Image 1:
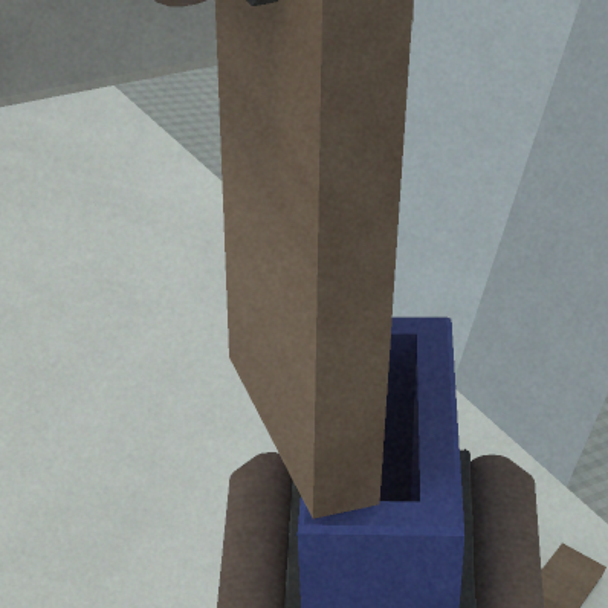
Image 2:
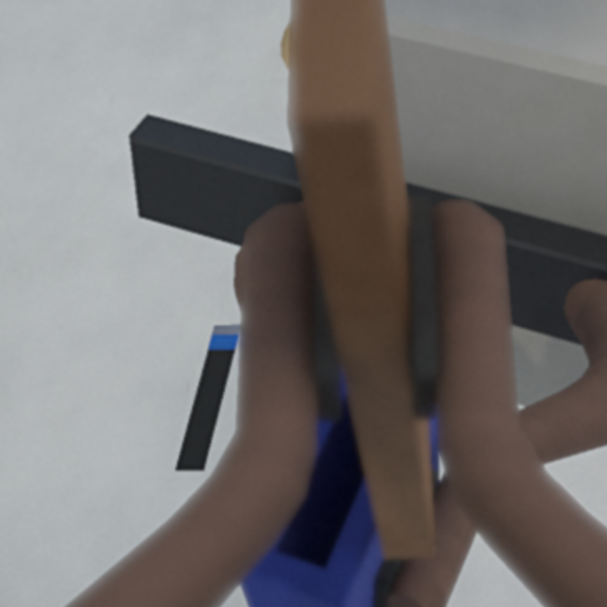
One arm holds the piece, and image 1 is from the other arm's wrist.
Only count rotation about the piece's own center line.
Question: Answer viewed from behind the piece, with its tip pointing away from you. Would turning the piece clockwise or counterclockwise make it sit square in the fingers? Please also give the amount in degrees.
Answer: 0°
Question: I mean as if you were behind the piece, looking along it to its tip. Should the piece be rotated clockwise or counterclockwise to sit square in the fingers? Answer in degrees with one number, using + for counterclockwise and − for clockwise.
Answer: 0
